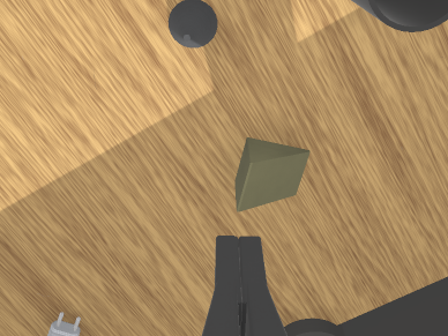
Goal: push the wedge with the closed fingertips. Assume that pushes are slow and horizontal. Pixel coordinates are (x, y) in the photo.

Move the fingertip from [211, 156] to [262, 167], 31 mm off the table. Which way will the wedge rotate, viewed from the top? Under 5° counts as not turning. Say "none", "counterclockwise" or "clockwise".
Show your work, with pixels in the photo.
In the photo, it goes mostly right.
The center of mass is at [264, 173]. Projected to the push's height, it's at [265, 181].
The push's line passes above the center of mass.
Pushing right, above the center of mass, turns it clockwise.
Answer: clockwise
